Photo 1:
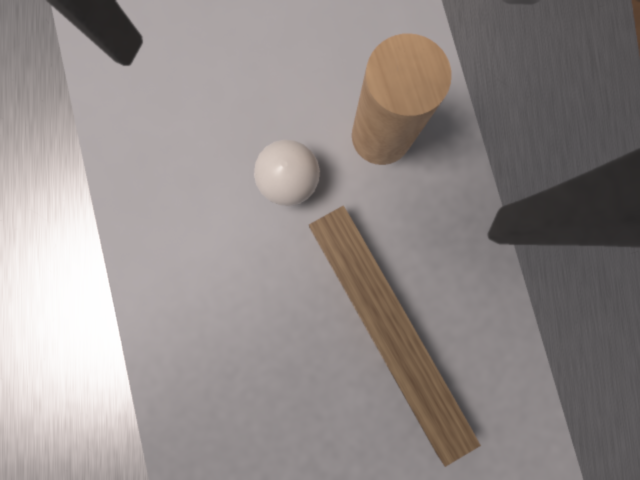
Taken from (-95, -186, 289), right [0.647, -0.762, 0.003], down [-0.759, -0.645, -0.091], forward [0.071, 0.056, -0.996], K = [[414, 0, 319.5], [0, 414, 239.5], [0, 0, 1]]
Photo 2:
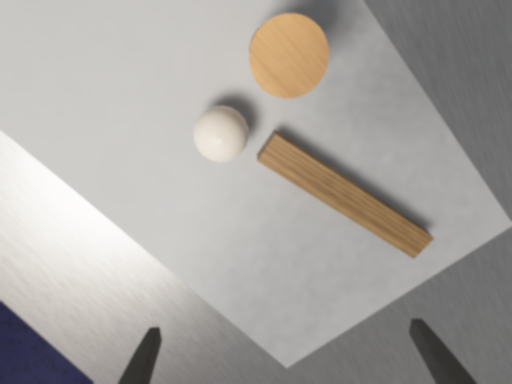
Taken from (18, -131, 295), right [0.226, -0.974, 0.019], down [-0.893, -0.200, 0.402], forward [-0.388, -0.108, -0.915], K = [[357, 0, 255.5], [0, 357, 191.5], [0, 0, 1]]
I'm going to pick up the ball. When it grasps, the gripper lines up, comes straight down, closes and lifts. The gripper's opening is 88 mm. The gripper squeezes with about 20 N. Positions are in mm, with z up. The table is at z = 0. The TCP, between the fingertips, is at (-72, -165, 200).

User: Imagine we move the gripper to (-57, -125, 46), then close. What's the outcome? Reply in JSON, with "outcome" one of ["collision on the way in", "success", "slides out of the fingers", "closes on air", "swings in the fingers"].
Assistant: {"outcome": "closes on air"}
